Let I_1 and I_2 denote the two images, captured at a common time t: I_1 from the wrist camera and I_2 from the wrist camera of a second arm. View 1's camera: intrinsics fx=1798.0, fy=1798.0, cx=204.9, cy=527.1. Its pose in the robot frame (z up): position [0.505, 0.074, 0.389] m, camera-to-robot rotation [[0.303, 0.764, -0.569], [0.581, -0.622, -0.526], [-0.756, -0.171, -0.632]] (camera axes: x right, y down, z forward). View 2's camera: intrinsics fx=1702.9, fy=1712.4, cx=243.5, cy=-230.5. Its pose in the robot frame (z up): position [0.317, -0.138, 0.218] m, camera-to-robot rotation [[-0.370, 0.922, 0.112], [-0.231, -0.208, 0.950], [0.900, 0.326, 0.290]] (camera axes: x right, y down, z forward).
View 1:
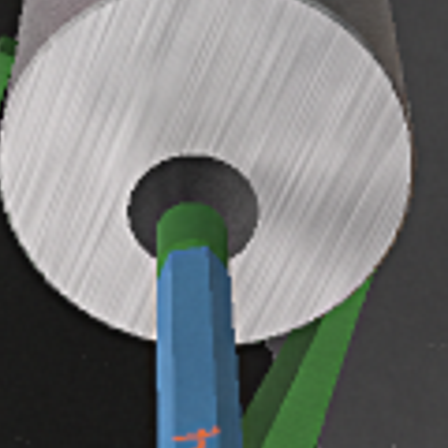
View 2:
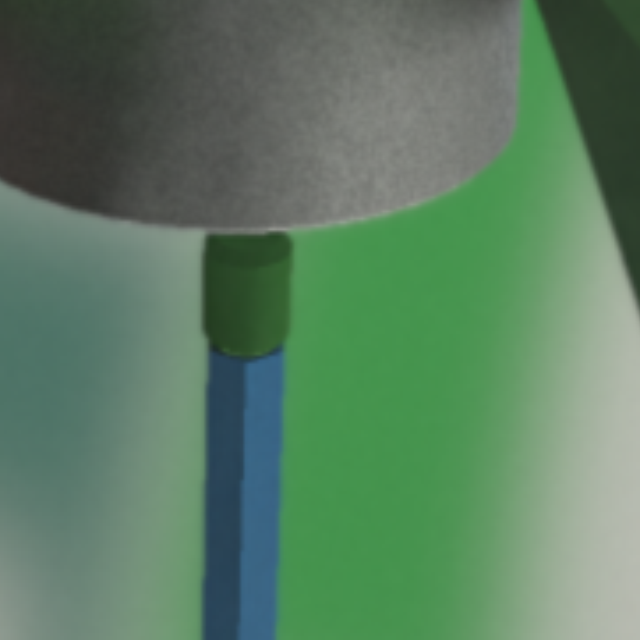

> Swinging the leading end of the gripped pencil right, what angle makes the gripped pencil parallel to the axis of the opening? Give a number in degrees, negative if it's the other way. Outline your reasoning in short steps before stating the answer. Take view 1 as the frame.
Leading end at [191, 229]
30 mm back along its center line: [197, 385]
If it were straight, that would be at [189, 393]
The difference has a component of 7.9 px right
At about 10.49 px/mm, that's 7.9 / 10.49 = 0.8 mm
Its tail end leans asin(0.8 / 30) = 2° that way, so its leading end points left
So: 2
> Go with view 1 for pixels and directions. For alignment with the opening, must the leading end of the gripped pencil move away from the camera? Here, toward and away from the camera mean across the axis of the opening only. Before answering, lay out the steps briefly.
View 1: leading end at [191, 229], opening at [193, 213]
View 2: leading end at [248, 233], opening at [226, 125]
Let g be the gap along the axis, d the offset away from view 1's camera, and s the offset to the right in view 1
s ≈ -0.2 mm
In view 1 it looks 1.8 mm out along the axis: 0.51 g + 0.86 d = 1.8
In view 2 it looks 8.9 mm out along the axis: 0.91 g + 0.38 d - 0.15 s = 8.9
Solving: g = 11.8 mm, d = -4.9 mm
So: Yes
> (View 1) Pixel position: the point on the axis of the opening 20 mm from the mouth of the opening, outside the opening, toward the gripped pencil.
[192, 309]
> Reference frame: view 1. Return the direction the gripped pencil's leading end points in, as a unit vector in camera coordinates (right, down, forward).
[-0.03, -0.62, 0.78]
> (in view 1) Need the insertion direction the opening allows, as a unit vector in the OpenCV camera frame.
[0.00, -0.65, 0.76]
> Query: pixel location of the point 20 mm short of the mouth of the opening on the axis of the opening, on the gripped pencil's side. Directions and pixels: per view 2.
[224, 350]
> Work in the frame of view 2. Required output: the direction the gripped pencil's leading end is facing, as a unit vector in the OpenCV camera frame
[0.02, -0.97, -0.25]
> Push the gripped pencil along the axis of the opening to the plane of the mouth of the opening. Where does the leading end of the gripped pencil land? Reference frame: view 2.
[249, 103]
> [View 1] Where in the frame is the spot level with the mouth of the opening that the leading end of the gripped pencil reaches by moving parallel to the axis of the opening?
[192, 176]
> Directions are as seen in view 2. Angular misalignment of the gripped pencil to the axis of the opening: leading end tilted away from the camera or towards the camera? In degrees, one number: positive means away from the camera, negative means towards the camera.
-2
